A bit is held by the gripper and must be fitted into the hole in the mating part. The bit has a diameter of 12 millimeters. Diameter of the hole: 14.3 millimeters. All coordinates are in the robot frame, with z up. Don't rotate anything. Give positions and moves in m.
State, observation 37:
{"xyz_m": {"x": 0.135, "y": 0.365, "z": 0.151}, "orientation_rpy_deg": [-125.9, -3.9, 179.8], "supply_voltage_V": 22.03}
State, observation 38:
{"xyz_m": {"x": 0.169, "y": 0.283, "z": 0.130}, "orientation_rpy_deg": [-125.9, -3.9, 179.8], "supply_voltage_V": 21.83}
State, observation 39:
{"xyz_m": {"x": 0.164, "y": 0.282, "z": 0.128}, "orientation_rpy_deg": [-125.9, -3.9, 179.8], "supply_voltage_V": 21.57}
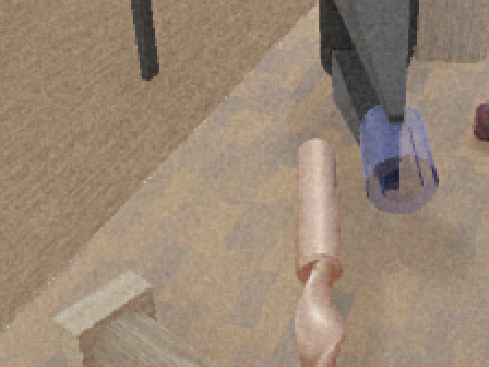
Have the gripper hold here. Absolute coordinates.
{"x": 0.164, "y": 0.282, "z": 0.128}
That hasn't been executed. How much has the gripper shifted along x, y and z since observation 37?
{"x": 0.029, "y": -0.083, "z": -0.023}
